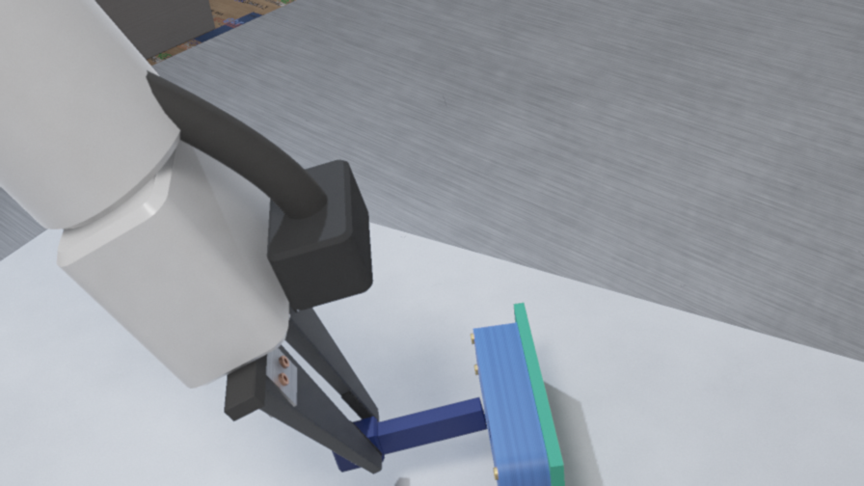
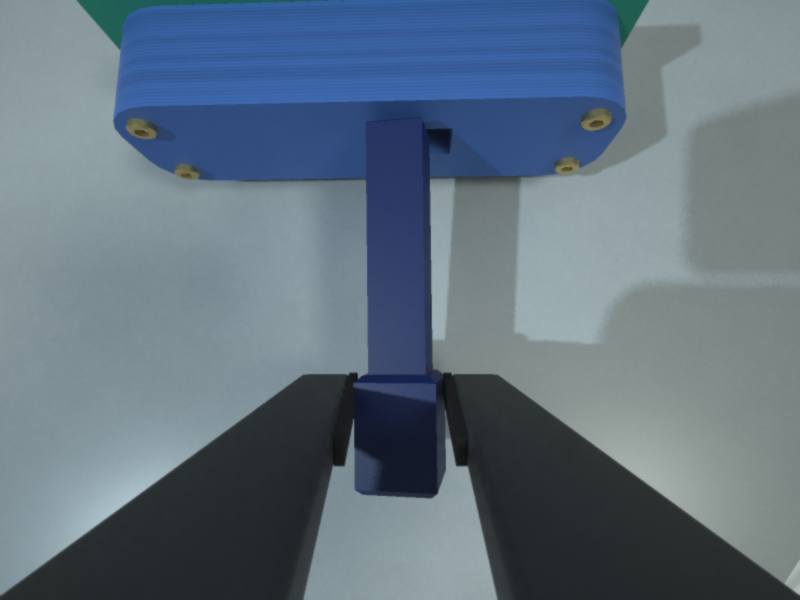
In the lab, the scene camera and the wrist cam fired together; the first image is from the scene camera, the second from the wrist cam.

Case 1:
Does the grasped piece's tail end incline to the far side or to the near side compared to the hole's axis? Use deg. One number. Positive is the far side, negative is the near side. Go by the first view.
+5
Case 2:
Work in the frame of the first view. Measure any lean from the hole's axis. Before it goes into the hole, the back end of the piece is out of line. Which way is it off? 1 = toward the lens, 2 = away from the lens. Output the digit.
2
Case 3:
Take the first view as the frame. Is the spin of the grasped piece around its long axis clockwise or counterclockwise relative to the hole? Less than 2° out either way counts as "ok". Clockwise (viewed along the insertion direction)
counterclockwise
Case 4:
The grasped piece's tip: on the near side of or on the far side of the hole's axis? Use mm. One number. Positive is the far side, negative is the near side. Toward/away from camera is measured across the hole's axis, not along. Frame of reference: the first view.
-2
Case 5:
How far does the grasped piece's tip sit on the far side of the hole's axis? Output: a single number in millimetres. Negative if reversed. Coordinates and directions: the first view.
-2
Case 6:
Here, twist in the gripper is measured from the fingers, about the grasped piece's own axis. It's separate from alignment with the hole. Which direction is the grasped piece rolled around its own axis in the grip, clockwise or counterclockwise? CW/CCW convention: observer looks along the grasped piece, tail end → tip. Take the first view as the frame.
counterclockwise
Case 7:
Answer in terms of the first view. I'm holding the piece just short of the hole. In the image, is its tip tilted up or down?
Up
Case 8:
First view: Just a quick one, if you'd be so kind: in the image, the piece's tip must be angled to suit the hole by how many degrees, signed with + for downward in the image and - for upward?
+6°
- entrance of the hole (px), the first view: [489, 433]
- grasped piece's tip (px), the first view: [483, 412]
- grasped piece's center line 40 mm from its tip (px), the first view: [377, 439]
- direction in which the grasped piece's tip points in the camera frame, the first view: [0.97, -0.25, -0.07]
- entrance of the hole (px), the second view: [425, 142]
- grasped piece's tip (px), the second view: [398, 129]
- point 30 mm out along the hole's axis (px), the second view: [426, 313]
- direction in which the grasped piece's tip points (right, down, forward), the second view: [-0.01, -1.00, 0.04]
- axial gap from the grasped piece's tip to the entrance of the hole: 1 mm
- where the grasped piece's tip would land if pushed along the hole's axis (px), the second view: [398, 122]
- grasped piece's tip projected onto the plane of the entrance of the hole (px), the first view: [486, 412]
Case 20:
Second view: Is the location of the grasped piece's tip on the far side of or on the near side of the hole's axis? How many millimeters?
near side, 7 mm
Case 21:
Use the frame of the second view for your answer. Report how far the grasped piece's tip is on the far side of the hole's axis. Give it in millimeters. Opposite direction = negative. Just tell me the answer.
-7
